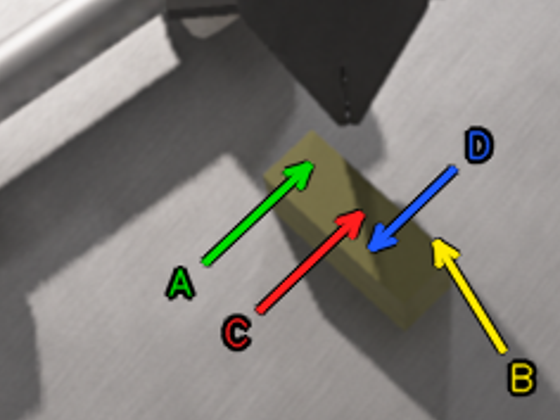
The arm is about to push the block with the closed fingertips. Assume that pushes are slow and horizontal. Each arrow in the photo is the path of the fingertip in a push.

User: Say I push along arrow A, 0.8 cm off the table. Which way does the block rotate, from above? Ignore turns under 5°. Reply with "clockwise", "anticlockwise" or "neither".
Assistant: clockwise
